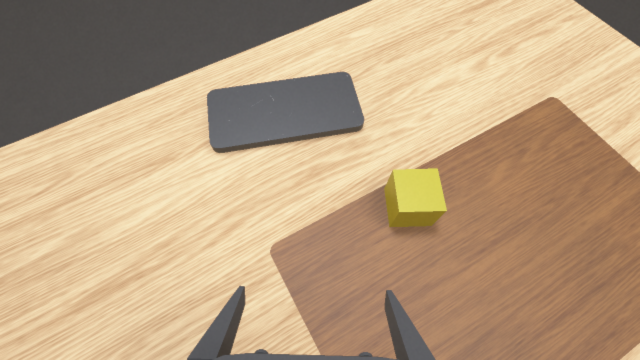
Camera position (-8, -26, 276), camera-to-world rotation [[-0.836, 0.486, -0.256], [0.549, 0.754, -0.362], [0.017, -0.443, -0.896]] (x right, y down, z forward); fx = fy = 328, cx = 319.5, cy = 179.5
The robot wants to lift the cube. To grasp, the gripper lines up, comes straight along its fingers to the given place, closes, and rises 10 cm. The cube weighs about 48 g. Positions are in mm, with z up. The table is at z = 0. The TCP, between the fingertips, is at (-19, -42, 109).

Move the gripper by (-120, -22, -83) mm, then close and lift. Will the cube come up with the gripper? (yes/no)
yes

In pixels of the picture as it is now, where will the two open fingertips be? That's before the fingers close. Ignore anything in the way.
(380, 201) and (462, 203)

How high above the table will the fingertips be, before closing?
26 mm

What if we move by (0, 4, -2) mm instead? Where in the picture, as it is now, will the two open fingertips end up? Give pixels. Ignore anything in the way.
(250, 302) and (389, 306)

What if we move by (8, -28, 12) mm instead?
(198, 248) and (340, 252)

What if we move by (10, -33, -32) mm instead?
(214, 263) and (327, 266)

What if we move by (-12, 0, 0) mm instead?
(267, 280) and (404, 283)

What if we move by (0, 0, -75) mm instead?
(265, 308) and (364, 311)

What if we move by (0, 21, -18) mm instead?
(271, 335) and (404, 339)
